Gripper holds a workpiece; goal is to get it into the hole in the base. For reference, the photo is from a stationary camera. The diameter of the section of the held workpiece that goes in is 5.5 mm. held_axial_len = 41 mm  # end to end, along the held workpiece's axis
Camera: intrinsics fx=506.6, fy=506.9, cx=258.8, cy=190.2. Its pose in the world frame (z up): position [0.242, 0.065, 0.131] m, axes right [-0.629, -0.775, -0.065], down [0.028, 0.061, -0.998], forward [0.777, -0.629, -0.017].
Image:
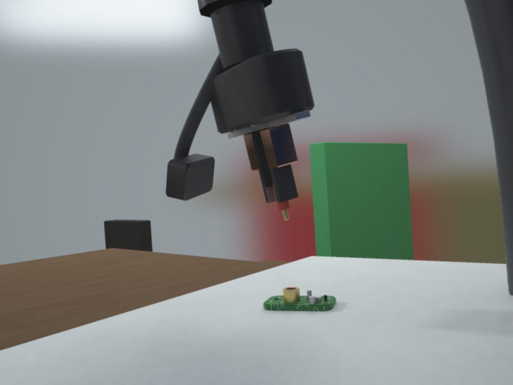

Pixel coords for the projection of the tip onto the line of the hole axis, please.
(286, 219)
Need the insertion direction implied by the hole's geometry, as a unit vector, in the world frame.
[0.00, 0.00, -1.00]
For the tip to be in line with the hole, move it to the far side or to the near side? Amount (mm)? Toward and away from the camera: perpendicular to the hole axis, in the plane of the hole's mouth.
Can't tell exactly from this view: probably between 2.0 mm to the far side and 21.0 mm to the far side. A closer look or another angle would help.
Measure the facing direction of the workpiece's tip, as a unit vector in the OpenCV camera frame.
[0.24, 0.97, 0.10]
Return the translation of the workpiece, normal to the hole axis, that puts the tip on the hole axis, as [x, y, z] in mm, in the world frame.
[5.5, -5.0, 0.0]
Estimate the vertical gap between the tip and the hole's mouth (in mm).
67.8
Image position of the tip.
(286, 219)
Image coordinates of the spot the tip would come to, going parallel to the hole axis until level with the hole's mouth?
(291, 290)
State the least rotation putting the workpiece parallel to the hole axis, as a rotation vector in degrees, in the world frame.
[11, -3, 0]
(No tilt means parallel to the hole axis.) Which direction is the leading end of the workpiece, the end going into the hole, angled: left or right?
right
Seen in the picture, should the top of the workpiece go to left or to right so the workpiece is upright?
right
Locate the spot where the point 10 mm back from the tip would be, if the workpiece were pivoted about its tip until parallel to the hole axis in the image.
(285, 209)
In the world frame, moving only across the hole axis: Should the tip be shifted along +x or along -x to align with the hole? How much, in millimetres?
5.5 mm +x
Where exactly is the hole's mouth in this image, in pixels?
(291, 288)
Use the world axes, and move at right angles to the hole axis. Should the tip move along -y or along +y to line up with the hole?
-y
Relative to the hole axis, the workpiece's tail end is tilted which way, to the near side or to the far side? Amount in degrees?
Unclear from this view: probably between 18° to the near side and 23° to the far side. A closer look or another angle would help.
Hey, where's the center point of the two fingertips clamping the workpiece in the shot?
(282, 200)
